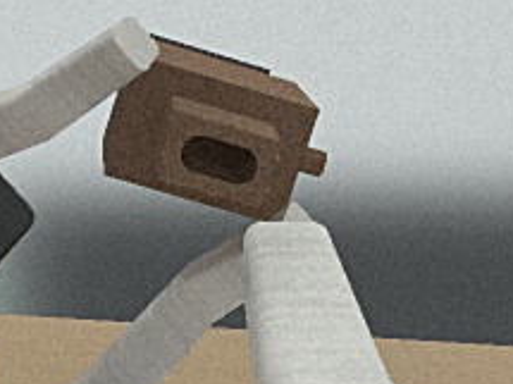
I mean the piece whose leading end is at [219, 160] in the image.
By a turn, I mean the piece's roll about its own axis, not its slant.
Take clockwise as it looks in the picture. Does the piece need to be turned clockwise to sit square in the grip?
Yes
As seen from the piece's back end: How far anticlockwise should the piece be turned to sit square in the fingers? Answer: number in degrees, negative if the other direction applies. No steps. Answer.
31
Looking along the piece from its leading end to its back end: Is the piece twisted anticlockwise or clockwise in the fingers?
Anticlockwise
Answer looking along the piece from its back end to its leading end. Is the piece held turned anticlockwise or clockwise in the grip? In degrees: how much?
Clockwise, 31°
